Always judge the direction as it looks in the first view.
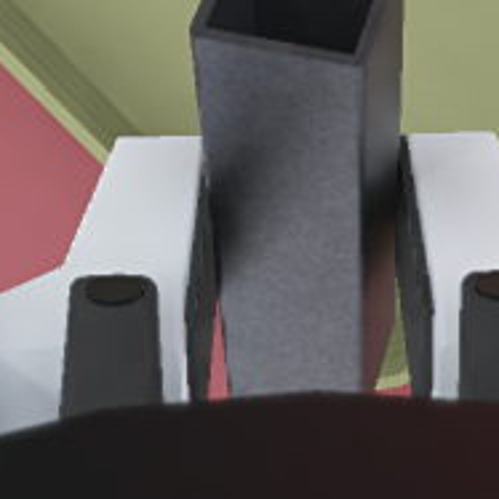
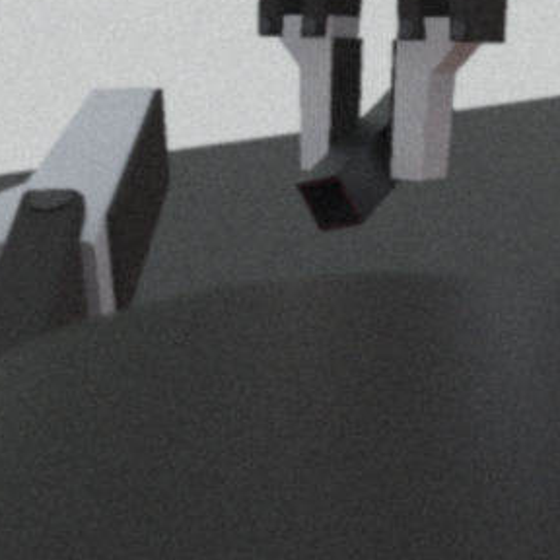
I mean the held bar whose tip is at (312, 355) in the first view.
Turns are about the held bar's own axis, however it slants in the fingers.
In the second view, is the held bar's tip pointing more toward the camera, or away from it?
toward

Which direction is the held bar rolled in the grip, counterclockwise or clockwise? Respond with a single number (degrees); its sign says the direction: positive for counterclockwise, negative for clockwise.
-16
